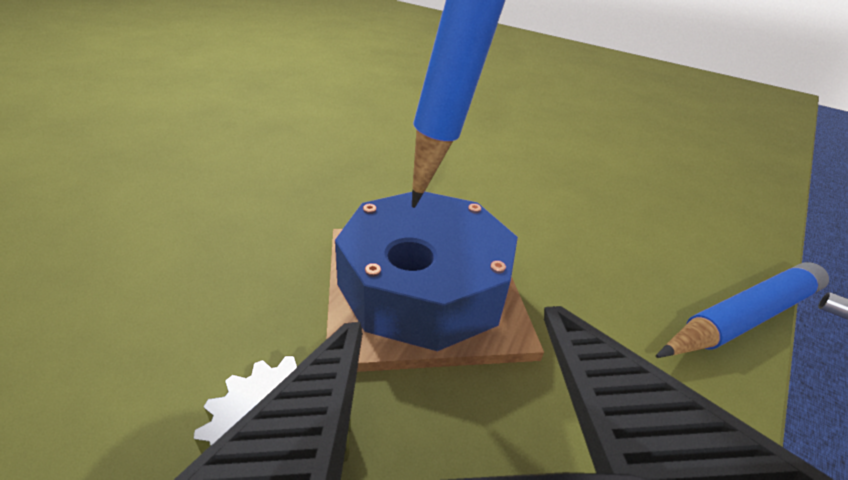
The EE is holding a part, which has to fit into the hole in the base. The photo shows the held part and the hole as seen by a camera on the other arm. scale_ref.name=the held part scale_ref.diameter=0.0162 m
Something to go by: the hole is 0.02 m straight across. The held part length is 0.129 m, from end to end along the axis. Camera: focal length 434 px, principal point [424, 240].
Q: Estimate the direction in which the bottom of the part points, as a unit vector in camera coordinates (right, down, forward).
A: [-0.26, 0.76, 0.60]
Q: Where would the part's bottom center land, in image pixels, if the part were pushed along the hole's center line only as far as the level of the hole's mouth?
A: [409, 262]
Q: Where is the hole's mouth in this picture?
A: [410, 253]
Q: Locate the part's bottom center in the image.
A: [413, 206]
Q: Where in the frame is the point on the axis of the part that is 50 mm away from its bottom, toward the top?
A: [452, 77]
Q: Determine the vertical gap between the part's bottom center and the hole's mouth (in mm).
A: 28 mm
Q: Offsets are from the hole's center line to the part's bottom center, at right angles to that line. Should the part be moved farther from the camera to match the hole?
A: Yes
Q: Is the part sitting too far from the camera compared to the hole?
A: No
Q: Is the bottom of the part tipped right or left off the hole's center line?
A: left
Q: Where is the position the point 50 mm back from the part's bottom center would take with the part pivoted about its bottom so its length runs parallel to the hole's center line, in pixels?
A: [423, 71]
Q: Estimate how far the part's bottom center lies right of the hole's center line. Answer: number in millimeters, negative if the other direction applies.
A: 0
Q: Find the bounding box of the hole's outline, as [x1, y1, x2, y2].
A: [387, 239, 434, 268]
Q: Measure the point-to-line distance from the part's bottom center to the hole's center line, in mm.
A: 6 mm
